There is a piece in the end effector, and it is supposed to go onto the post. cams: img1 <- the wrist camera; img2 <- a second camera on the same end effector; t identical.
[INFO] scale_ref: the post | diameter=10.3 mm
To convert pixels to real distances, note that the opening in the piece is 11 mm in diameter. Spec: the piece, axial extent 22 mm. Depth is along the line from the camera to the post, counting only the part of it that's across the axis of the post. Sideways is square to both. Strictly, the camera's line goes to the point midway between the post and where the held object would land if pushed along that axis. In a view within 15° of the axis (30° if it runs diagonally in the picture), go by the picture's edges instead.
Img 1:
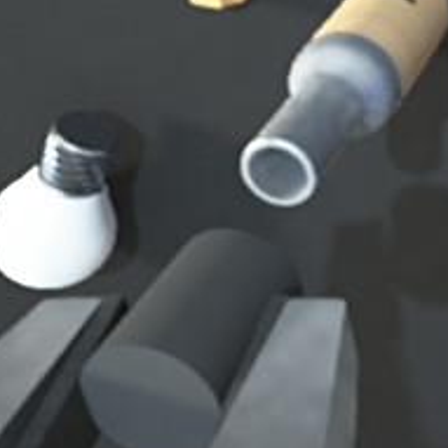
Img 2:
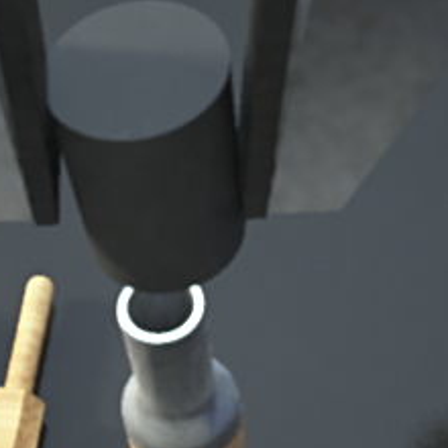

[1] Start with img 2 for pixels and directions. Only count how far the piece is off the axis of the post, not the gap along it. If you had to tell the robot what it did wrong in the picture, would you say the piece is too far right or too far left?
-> I'd say it's too far right.
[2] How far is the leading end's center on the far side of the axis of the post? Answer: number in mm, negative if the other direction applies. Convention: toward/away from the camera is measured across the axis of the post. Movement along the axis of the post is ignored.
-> -4
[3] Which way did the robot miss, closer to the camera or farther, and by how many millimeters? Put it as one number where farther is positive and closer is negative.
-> -4 mm
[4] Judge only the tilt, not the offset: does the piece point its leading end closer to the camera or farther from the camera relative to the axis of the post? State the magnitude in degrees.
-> 0°
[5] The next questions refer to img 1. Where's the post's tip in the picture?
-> [277, 173]
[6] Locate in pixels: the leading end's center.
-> [242, 281]
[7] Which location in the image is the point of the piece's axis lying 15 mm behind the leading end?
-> [182, 361]
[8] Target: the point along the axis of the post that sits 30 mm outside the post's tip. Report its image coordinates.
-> [171, 311]
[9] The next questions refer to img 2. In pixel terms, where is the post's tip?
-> [160, 305]
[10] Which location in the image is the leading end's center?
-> [167, 230]
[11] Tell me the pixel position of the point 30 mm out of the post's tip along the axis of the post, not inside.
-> [124, 128]
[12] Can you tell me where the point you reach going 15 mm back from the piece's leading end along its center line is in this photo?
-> [146, 126]
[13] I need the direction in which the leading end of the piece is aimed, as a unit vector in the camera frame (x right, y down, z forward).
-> [0.16, 0.48, 0.86]
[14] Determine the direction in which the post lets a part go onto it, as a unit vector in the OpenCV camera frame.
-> [0.15, 0.48, 0.87]
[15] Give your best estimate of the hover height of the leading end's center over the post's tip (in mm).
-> 19
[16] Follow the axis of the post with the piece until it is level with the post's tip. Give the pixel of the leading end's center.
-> [184, 330]
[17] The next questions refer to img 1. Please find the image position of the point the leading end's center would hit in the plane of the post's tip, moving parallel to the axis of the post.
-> [301, 198]
